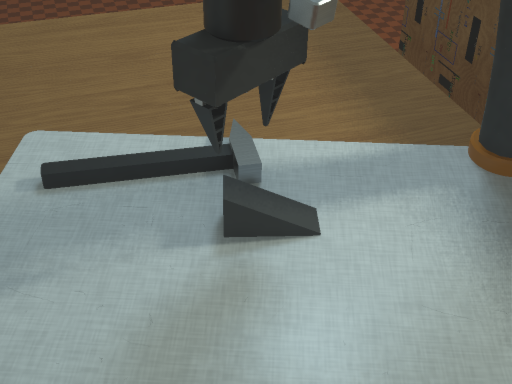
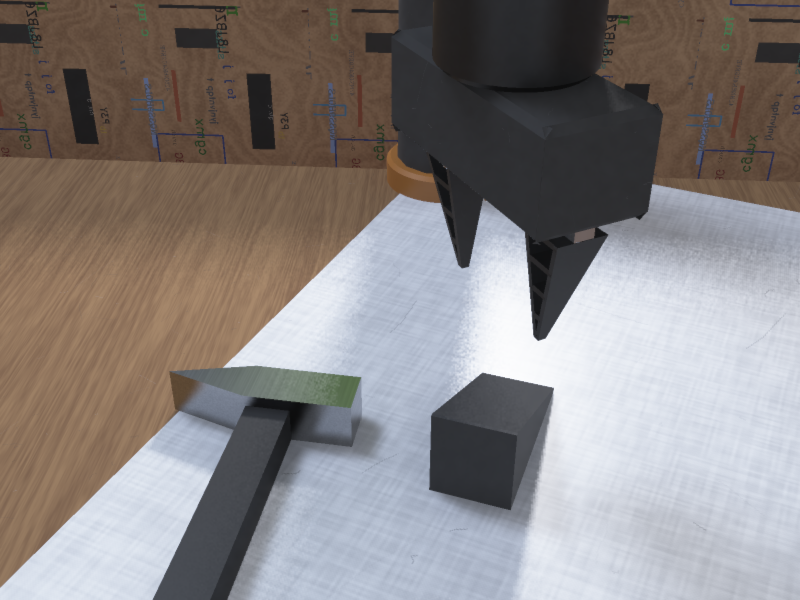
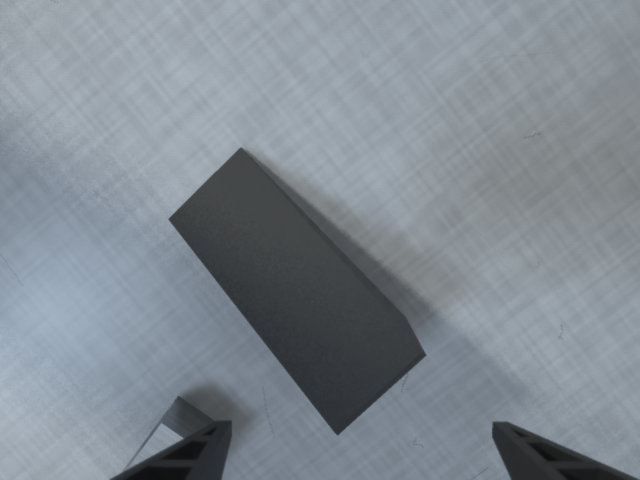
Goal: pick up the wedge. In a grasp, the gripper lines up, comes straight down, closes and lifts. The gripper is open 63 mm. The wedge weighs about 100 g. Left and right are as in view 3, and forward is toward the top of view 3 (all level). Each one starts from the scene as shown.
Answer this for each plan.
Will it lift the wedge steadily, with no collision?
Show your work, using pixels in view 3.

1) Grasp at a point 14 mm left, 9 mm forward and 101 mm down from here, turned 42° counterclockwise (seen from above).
Open fingertips: (254, 345) and (367, 246)
Their height above the table: 7 mm
Way in: clear.
The fingers overlap it by 27 mm from their tips.
Width at the pads: 42 mm
Once gripped, the pads press on it head-on.
Weight: about 100 g
Center of mass: (312, 302), 1 mm horizontally from the middle of where it's gripped
The pads can hold that.
Answer: Yes

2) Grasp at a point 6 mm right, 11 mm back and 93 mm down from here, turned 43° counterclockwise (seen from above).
Open fingertips: (303, 399) and (417, 297)
Their height above the table: 15 mm
Way in: clear.
The fingers overlap it by 32 mm from their tips.
Width at the pads: 42 mm
Once gripped, the pads press on it head-on.
Weight: about 100 g
Center of mass: (312, 302), 27 mm horizontally from the middle of where it's gripped
The pads can hold that.
Answer: Yes

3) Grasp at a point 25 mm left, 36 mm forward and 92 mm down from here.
Open fingertips: (202, 232) and (362, 233)
Their height above the table: 17 mm
Way in: clear.
The fingers overlap it by 9 mm from their tips.
They meet a corner or a slope.
That's too steep for friction to hold.
Answer: No

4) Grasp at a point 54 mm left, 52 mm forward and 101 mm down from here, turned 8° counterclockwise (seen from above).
Open fingertips: (136, 202) and (290, 180)
Their height above the table: 8 mm
Way in: clear.
The fingers overlap it by 5 mm from their tips.
They meet a corner or a slope.
That's too steep for friction to hold.
Answer: No

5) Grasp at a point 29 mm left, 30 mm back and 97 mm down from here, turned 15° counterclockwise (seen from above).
Open fingertips: (201, 406) and (347, 370)
Their height above the table: 12 mm
Way in: a finger hits the wedge at (363, 410).
Answer: No

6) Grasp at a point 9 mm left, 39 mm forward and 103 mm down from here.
Open fingertips: (245, 223) and (399, 223)
Their height above the table: 6 mm
Way in: a finger hits the wedge at (242, 230).
Answer: No
